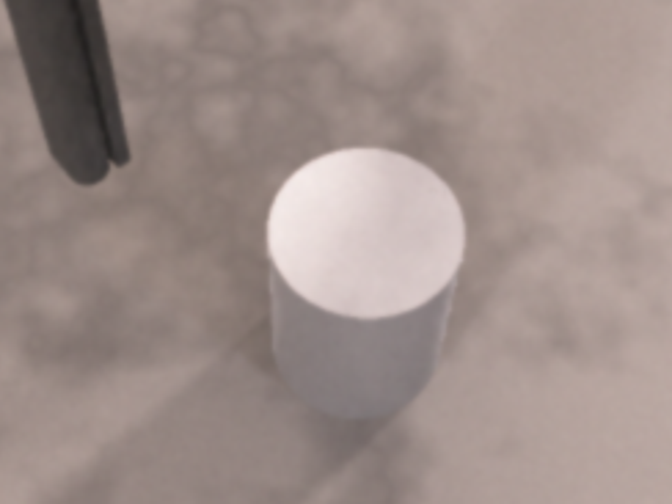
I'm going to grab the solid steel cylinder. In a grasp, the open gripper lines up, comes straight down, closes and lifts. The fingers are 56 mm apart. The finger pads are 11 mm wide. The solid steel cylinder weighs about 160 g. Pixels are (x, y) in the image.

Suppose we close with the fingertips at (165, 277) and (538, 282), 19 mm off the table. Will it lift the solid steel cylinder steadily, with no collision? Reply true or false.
true
